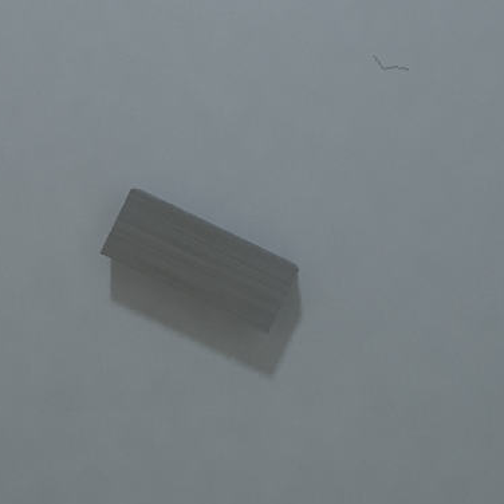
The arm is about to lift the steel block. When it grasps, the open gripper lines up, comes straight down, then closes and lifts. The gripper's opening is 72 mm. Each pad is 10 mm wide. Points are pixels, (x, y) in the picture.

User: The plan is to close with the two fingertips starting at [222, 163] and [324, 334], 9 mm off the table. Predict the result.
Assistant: It slips out as the fingers close.
